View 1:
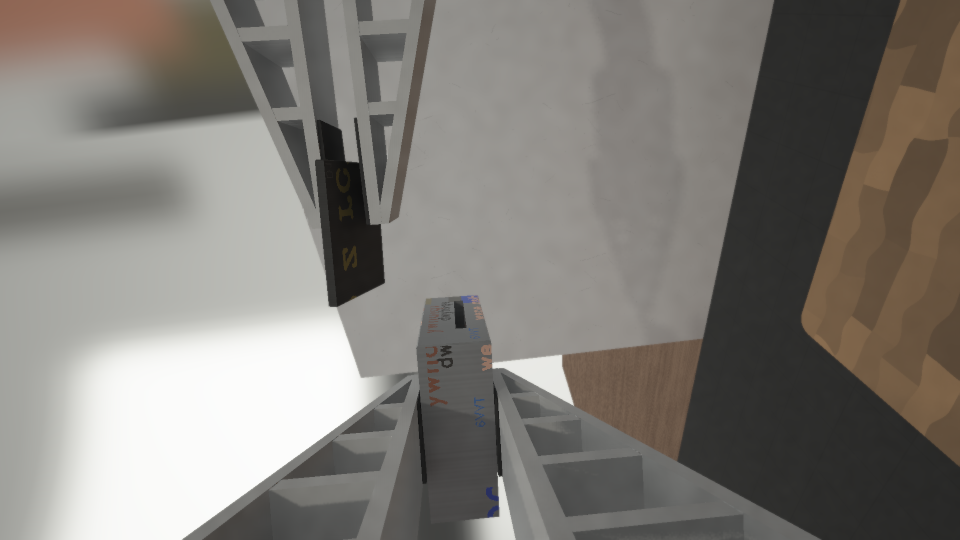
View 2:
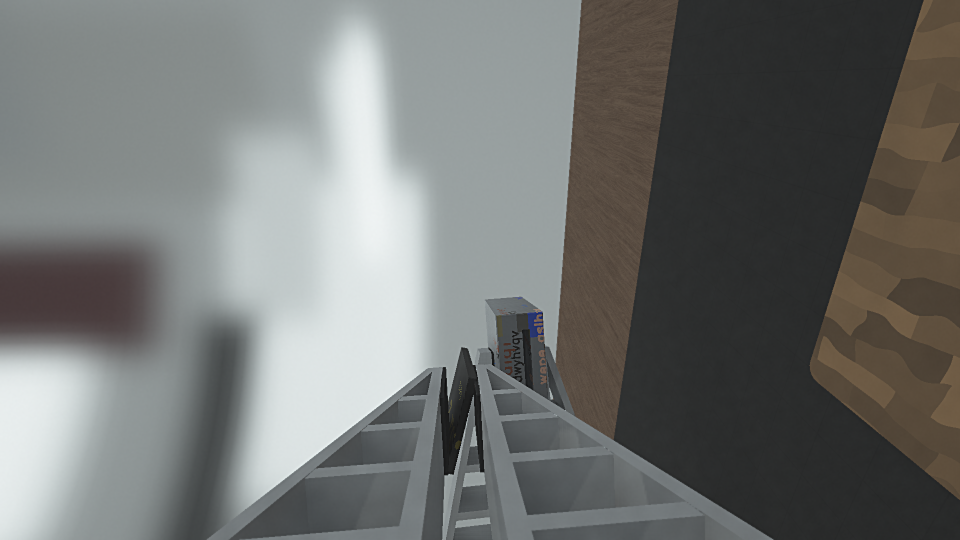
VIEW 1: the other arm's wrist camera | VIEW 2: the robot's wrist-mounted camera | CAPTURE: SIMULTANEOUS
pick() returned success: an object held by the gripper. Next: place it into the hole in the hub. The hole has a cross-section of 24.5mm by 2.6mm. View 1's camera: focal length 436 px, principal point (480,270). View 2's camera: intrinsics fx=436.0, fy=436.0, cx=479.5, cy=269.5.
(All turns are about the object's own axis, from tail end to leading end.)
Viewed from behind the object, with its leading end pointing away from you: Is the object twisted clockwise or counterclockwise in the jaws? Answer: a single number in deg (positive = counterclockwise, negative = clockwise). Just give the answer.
-17
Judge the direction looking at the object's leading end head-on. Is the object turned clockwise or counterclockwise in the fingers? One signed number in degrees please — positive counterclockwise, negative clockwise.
17
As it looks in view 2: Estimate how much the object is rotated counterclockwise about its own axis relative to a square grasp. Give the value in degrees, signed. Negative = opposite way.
-17
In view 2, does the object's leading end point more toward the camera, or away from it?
Away
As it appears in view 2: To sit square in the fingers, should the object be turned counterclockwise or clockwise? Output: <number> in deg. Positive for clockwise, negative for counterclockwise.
-17
